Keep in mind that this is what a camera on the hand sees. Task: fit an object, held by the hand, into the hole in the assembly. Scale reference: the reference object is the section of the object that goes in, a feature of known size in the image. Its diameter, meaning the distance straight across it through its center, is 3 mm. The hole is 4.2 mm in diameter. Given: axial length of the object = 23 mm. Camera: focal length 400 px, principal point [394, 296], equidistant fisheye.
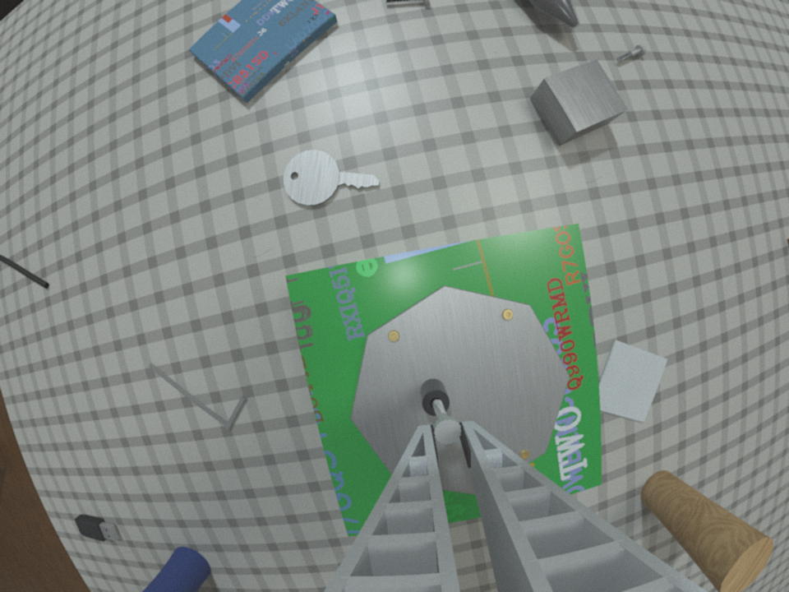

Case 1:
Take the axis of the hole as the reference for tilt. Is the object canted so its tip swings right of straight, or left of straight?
Left

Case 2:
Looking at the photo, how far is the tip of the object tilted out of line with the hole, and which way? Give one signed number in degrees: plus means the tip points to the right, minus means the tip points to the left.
-2°

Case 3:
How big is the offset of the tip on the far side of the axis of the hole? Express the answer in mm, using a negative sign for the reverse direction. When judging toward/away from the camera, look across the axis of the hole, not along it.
-3

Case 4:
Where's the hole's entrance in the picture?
[436, 403]

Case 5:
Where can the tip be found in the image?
[437, 403]

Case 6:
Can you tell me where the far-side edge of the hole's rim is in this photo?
[437, 409]

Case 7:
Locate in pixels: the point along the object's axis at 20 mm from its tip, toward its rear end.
[446, 427]

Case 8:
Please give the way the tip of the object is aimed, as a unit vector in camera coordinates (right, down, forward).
[-0.01, -0.06, 1.00]

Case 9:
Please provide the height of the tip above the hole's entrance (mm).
10 mm

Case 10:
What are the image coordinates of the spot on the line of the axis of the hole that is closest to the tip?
[438, 413]

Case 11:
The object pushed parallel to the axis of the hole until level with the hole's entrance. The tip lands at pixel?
[434, 394]

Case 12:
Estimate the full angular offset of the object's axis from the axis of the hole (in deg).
2°
